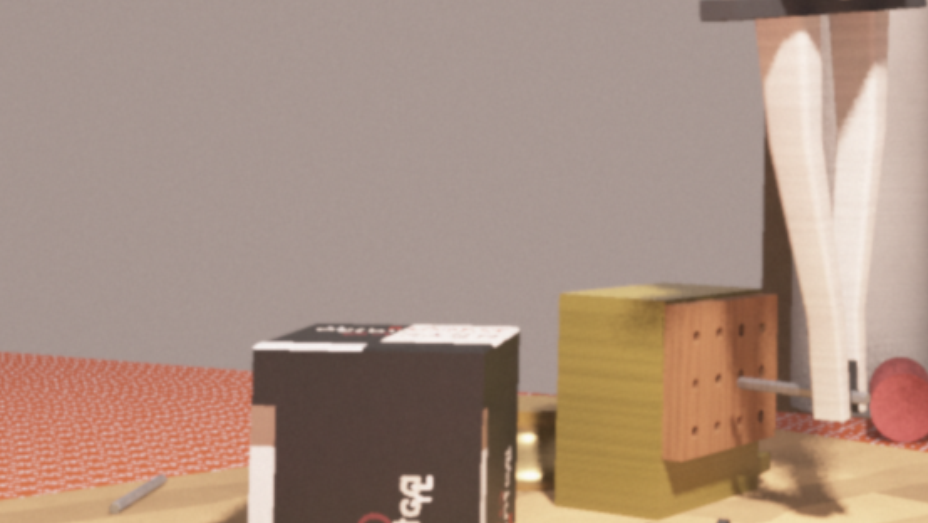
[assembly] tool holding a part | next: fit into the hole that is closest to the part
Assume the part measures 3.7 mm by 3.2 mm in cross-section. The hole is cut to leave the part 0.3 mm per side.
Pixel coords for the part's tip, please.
(740, 382)
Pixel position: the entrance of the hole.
(718, 380)
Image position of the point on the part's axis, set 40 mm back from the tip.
(850, 396)
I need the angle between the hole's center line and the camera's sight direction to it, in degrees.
60 degrees
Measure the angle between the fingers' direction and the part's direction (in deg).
90 degrees
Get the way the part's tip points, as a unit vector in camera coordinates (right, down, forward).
[-0.79, 0.00, 0.61]
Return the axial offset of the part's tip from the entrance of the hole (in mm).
7.4 mm
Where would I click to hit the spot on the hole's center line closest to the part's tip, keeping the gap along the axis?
(740, 382)
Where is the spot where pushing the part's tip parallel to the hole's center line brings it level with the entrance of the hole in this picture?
(718, 381)
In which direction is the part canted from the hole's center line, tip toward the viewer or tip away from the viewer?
Away
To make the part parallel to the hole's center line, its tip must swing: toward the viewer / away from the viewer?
Toward
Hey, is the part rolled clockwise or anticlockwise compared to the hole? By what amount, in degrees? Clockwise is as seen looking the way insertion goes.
Unclear from this view: probably between 14 degrees clockwise and 48 degrees anticlockwise. I'd look again from closer, or from another side.
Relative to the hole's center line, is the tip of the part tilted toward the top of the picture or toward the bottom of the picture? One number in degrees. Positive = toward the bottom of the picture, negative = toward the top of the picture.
-1
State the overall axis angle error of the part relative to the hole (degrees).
8 degrees
